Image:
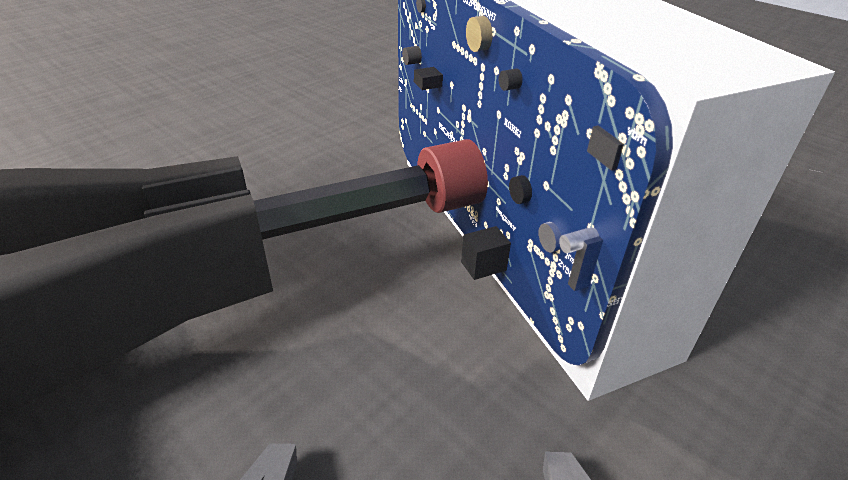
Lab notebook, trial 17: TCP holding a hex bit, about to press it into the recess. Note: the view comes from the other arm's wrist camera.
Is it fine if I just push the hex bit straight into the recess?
Yes. It's lined up and straight, so guide it straight in.
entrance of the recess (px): (429, 181)
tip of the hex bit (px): (423, 182)
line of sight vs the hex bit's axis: 70°
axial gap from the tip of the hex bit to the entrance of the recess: 1.5 mm
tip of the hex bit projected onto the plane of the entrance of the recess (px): (429, 181)
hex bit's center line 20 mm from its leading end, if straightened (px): (342, 200)
